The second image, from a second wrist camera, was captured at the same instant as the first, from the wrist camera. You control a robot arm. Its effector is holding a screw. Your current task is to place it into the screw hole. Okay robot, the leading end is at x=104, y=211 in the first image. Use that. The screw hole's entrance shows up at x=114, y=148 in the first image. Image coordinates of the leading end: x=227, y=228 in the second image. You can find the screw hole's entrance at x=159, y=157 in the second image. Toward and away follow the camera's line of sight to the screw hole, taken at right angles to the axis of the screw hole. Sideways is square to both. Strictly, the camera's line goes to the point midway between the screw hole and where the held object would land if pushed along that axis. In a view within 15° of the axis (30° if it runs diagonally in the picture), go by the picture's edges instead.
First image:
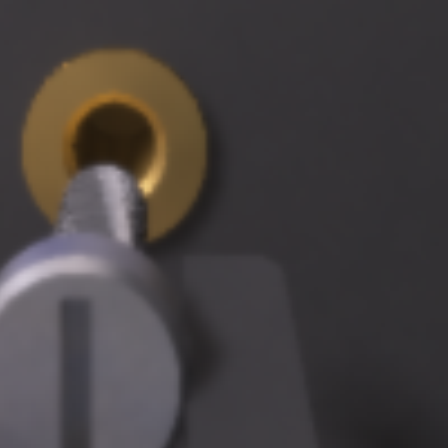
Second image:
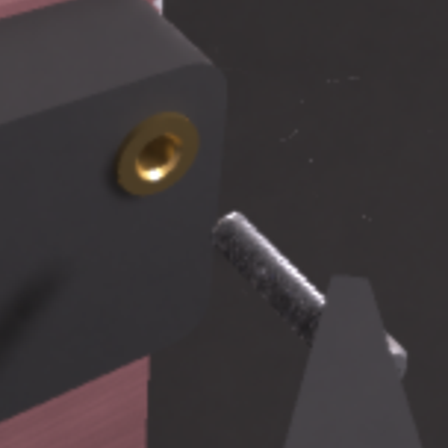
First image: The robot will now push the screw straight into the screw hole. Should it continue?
Yes. It's lined up and straight, so push it straight in.
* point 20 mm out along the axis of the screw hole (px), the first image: x=104, y=215
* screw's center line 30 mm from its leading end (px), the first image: x=80, y=357
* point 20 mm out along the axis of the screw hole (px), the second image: x=234, y=235
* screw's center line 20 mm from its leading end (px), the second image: x=311, y=316
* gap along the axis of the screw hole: 18.3 mm
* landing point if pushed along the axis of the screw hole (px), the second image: x=158, y=156
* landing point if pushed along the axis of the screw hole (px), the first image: x=113, y=150
